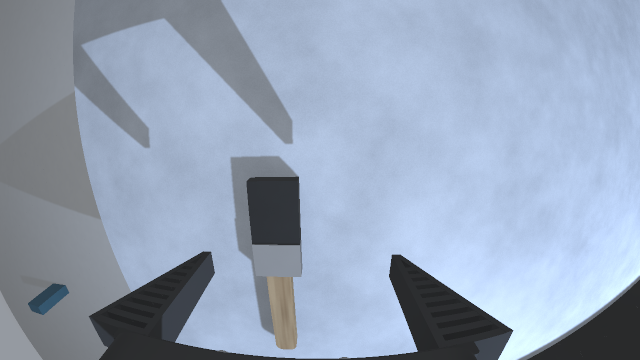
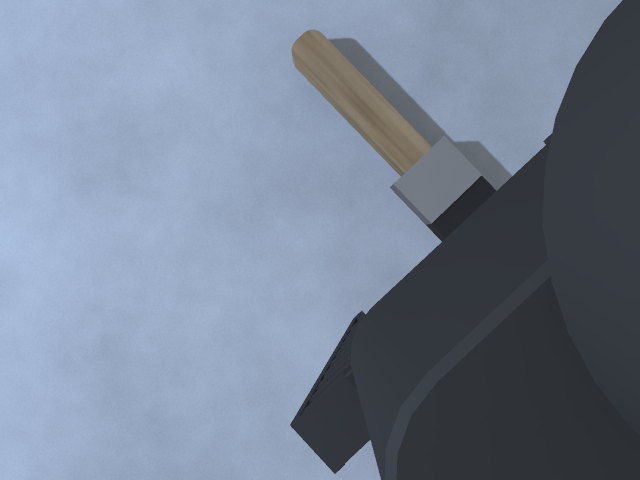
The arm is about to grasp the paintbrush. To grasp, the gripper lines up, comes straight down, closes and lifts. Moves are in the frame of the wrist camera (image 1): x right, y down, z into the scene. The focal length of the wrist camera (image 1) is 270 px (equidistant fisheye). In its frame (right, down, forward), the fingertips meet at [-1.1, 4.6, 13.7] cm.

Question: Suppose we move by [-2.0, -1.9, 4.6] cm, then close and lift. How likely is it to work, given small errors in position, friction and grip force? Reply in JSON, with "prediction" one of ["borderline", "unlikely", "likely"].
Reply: {"prediction": "likely"}

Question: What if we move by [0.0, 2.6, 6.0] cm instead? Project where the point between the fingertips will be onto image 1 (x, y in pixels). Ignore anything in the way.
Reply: [306, 273]

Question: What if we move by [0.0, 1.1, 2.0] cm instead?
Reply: [302, 273]

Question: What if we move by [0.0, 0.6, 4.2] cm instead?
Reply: [304, 256]

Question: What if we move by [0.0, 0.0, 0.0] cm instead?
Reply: [299, 267]
